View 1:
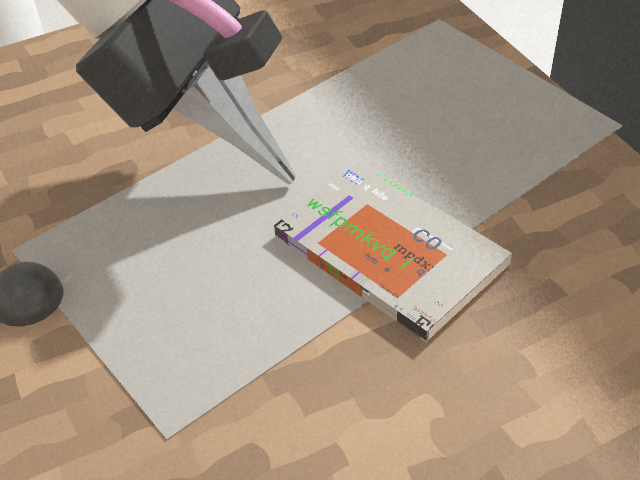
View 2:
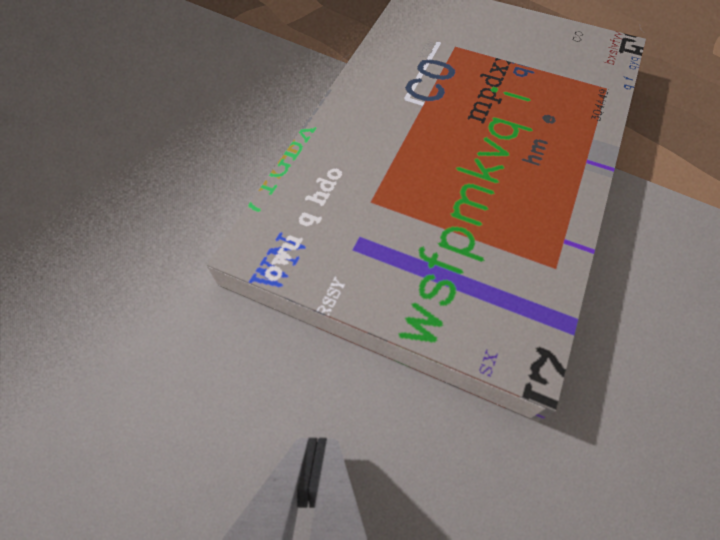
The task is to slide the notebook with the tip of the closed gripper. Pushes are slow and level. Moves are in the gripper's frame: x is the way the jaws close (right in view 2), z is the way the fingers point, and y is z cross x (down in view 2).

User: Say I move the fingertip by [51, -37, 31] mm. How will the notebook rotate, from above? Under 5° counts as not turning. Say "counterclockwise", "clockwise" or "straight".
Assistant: counterclockwise

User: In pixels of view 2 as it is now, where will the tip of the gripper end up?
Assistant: [513, 264]
